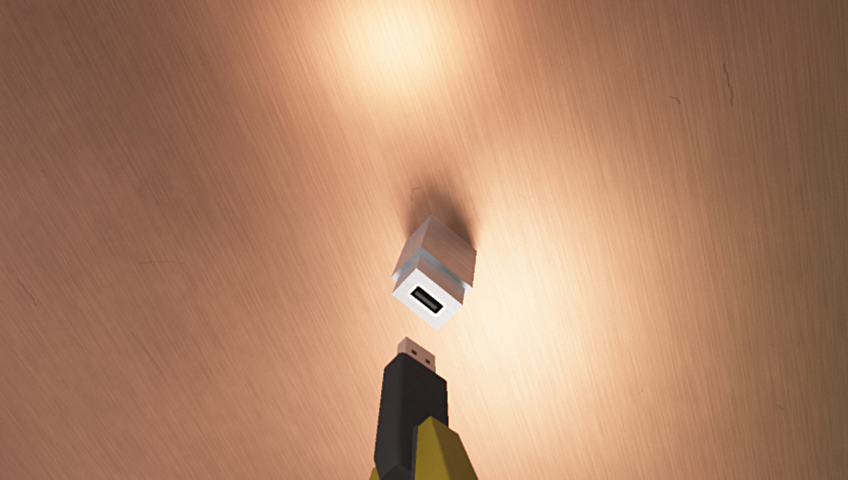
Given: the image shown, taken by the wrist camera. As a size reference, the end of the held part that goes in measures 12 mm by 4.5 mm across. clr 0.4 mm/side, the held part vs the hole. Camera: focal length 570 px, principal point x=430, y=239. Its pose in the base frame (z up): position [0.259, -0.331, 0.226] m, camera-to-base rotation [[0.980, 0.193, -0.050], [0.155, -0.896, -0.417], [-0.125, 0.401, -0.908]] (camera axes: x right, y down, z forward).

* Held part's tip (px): x=416, y=350
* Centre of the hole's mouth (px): x=427, y=300
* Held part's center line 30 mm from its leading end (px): x=414, y=419
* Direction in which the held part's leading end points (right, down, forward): [0.00, -0.44, 0.90]
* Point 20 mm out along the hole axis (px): x=419, y=330
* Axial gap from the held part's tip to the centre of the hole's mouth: 31.6 mm
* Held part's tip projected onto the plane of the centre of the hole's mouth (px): x=429, y=299
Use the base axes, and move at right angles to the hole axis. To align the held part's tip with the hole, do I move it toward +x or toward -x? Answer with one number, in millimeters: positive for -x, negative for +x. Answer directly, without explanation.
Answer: 0.9
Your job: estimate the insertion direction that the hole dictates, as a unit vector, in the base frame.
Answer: [0.00, 0.00, -1.00]
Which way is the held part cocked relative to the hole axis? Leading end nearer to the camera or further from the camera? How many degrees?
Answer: 0°
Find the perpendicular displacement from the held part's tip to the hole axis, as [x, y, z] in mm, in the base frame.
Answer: [-0.9, -0.3, 0.0]
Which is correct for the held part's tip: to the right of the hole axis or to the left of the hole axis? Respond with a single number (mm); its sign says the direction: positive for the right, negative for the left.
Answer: 0.8
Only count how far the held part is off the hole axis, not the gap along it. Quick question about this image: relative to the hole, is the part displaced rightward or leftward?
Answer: It's displaced rightward.
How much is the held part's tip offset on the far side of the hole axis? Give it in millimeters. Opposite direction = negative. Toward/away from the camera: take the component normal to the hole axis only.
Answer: -0.3
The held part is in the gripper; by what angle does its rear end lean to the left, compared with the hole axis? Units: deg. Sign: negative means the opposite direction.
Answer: -7
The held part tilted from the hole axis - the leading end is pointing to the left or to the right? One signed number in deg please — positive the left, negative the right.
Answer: 7
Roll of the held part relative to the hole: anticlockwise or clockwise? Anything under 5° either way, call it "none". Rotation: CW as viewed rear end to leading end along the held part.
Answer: none
